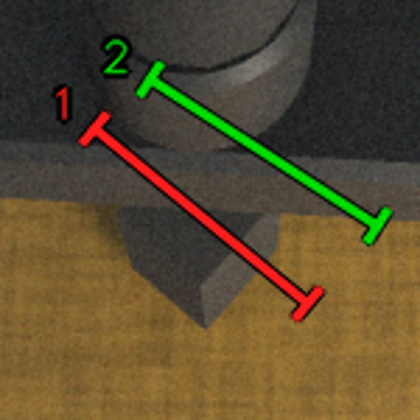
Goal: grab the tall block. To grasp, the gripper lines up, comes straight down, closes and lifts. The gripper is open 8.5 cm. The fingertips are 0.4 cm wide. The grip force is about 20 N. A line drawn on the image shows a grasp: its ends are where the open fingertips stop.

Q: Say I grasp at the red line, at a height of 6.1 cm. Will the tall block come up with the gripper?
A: Yes.
